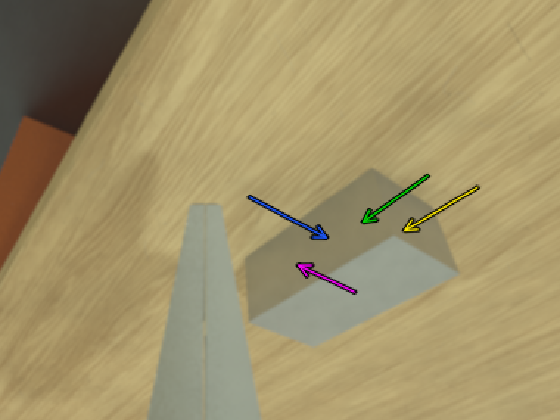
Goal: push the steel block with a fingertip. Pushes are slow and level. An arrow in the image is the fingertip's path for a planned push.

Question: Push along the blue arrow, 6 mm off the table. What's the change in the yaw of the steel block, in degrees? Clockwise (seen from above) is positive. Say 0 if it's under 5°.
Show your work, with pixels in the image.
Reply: The push goes from (249, 197) to (325, 237).
In the image, it goes mostly right.
The center of mass is at (340, 264). Projected to the push's height, it's at (335, 242).
The push's line passes through the center of mass.
Pushing right, through the center of mass, slides it with almost no turn.
Answer: 0
